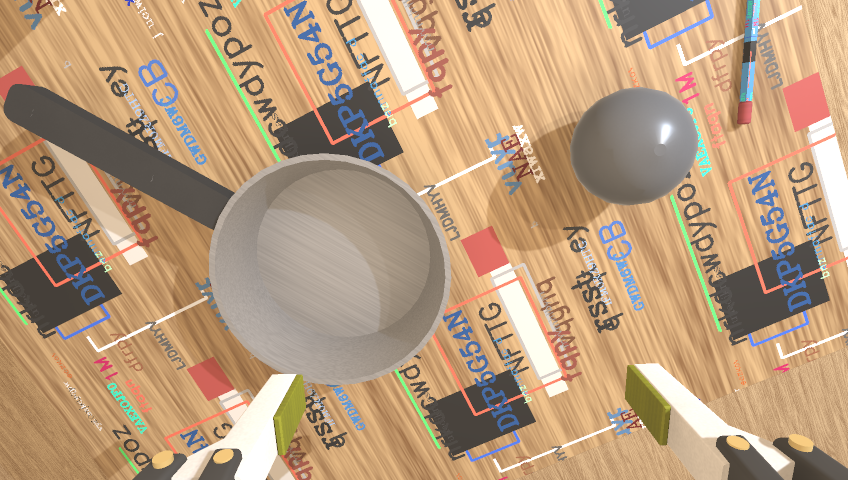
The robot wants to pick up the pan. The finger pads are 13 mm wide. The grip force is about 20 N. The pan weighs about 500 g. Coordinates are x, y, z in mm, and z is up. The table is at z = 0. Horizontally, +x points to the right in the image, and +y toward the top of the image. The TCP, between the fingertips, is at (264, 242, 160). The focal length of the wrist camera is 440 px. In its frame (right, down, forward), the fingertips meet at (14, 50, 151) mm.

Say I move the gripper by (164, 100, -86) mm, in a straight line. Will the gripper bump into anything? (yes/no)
no

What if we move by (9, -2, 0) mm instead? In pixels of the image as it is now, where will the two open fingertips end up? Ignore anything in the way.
(330, 395) and (650, 386)

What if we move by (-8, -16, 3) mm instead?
(283, 437) and (601, 428)
